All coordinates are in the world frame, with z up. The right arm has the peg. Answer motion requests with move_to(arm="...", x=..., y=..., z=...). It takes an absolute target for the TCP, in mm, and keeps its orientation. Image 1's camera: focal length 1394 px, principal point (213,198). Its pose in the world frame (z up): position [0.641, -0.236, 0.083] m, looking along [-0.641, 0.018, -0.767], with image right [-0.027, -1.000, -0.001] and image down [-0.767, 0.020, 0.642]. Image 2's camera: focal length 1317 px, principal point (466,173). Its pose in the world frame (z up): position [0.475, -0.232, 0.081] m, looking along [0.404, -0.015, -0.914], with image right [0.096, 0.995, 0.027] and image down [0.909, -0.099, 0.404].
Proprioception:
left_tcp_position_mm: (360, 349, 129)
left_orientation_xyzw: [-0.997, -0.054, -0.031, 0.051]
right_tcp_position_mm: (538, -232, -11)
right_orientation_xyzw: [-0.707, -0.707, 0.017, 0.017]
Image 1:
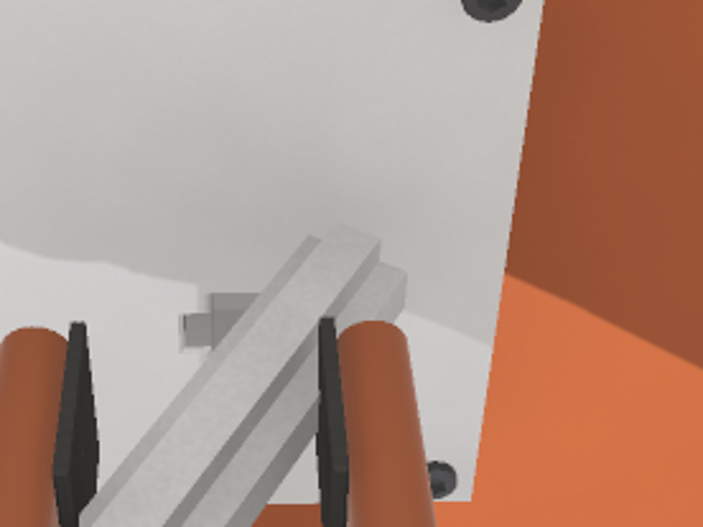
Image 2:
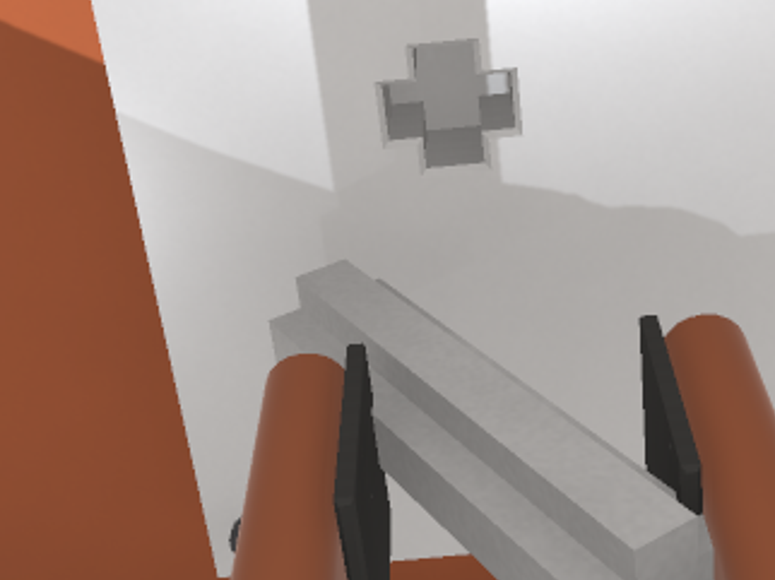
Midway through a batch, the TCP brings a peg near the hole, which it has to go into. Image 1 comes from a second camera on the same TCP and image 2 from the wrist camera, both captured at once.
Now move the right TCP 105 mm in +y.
move_to(arm="right", x=538, y=-127, z=-11)

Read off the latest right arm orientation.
[-0.707, -0.707, 0.017, 0.017]

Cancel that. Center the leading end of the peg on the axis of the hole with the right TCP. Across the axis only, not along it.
move_to(arm="right", x=520, y=-219, z=-11)
